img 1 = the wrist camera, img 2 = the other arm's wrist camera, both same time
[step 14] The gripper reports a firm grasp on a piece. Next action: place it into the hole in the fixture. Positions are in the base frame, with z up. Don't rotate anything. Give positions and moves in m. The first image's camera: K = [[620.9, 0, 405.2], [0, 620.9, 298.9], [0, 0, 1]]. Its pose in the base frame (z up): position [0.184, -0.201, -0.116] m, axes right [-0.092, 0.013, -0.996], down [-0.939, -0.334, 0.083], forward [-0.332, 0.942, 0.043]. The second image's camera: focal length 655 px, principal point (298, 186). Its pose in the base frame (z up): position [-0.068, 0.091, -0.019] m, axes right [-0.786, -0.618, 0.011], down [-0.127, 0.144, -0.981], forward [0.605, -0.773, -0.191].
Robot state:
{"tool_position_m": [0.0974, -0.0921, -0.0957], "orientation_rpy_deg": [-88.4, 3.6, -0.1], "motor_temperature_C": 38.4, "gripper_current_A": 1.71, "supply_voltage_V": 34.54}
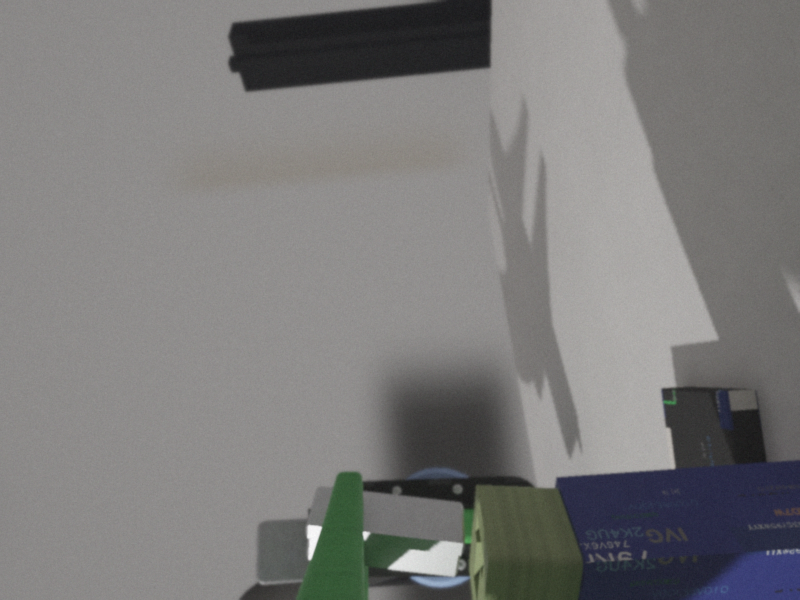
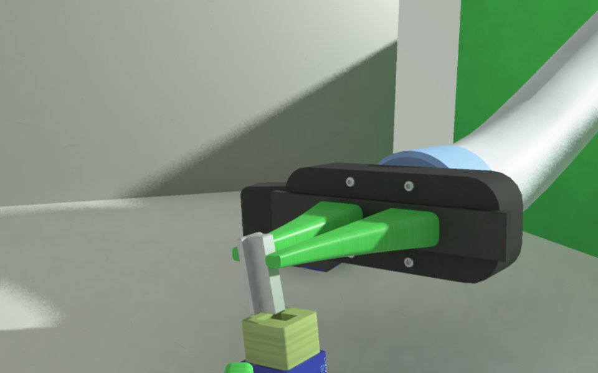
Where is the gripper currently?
[0.0974, -0.0921, -0.0957]

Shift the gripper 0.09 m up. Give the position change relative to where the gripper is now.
[0.0000, 0.0000, 0.0900]
